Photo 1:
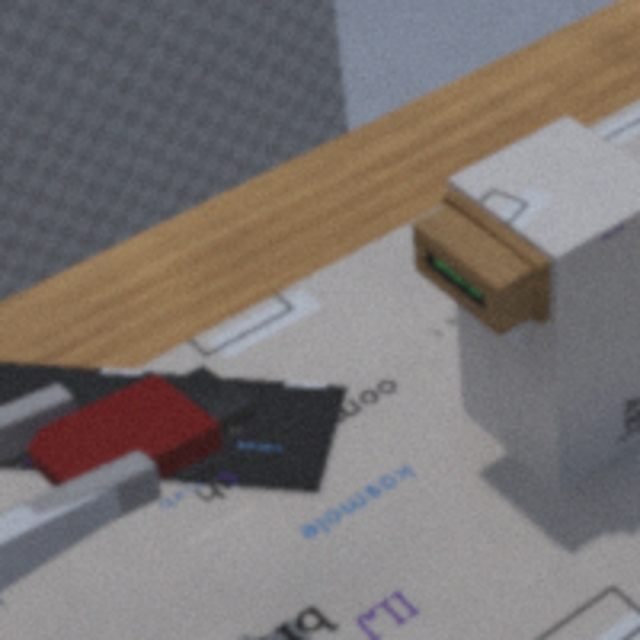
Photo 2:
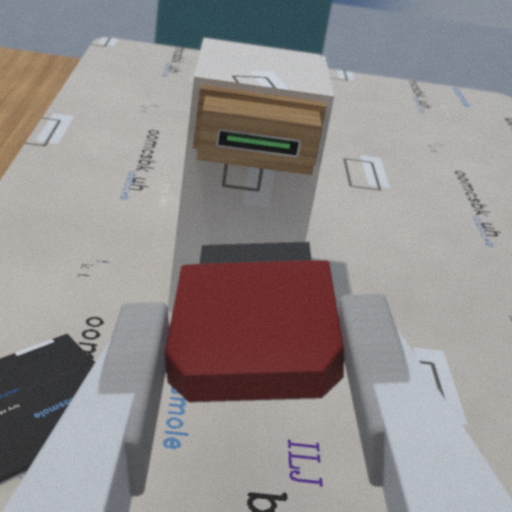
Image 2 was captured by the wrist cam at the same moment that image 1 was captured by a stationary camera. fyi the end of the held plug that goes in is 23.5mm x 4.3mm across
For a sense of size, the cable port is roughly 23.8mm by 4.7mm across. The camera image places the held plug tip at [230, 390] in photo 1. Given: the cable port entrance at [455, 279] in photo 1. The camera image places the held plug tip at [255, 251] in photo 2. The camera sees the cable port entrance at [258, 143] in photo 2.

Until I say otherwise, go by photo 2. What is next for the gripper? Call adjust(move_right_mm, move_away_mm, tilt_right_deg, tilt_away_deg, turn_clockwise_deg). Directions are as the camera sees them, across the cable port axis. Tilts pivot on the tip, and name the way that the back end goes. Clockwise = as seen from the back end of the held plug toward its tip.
adjust(0.2, 3.9, 0, 4, 10)
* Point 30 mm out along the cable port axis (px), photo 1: [361, 331]
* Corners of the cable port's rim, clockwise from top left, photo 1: [426, 250], [483, 295], [484, 309], [427, 264]
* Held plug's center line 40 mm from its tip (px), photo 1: [80, 463]
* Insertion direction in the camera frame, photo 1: [0.77, -0.46, 0.46]
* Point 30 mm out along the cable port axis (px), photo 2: [257, 188]
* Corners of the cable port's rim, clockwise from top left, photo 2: [219, 130], [299, 141], [296, 155], [217, 145]
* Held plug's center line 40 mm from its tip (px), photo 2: [254, 359]
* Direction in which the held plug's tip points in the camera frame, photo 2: [0.00, -0.38, 0.92]
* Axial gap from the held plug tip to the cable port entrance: 68.3 mm
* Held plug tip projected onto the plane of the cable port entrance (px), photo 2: [258, 131]
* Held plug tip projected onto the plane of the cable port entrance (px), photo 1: [452, 267]
